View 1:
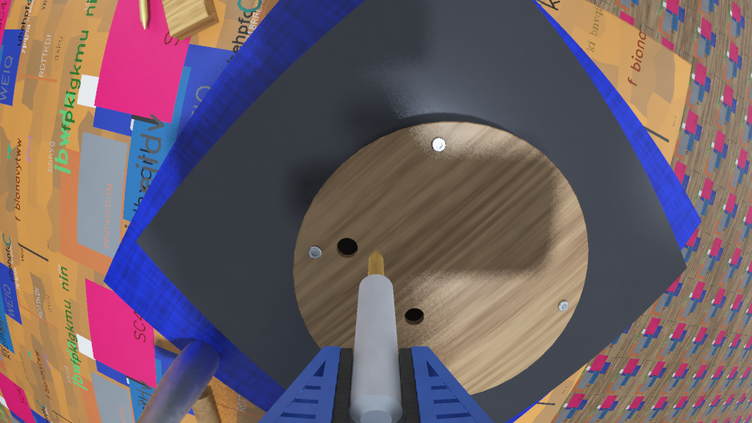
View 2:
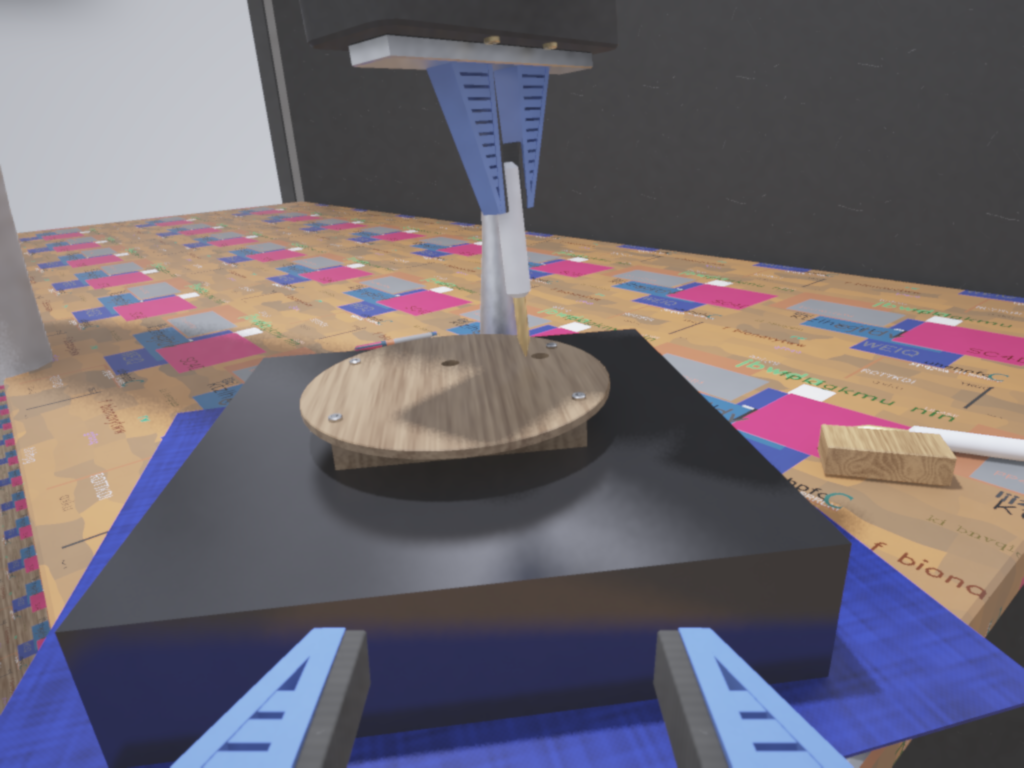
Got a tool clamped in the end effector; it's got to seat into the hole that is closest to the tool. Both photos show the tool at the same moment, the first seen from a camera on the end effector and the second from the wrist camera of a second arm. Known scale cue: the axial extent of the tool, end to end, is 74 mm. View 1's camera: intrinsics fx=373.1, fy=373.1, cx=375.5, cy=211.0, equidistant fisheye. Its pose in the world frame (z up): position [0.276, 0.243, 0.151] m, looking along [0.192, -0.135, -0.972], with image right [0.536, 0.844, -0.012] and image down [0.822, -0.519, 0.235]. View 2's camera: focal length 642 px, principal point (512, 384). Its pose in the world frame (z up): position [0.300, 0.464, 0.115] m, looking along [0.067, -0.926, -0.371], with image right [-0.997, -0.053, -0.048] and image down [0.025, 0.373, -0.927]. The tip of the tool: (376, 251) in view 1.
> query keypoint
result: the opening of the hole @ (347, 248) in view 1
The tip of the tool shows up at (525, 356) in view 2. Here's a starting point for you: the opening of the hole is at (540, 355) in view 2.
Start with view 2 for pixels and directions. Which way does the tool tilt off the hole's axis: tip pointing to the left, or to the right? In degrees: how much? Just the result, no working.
4° right

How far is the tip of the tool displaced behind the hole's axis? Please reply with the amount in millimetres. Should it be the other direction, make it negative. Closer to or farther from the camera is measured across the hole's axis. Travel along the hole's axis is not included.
-8.5

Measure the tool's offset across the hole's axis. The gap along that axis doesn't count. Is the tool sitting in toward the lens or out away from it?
in

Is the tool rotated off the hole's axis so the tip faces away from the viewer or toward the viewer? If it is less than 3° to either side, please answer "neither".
neither
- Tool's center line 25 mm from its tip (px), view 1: (376, 286)
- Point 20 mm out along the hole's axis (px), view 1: (341, 269)
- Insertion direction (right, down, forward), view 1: [0.01, -0.23, 0.97]
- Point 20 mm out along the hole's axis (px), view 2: (538, 309)
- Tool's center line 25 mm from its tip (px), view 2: (519, 295)
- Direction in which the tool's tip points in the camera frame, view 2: [0.11, 0.93, 0.34]
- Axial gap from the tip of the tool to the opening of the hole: 3.1 mm
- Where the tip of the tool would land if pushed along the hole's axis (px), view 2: (526, 363)
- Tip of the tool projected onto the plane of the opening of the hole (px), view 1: (376, 248)

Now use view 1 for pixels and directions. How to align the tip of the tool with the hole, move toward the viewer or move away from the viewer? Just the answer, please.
Away
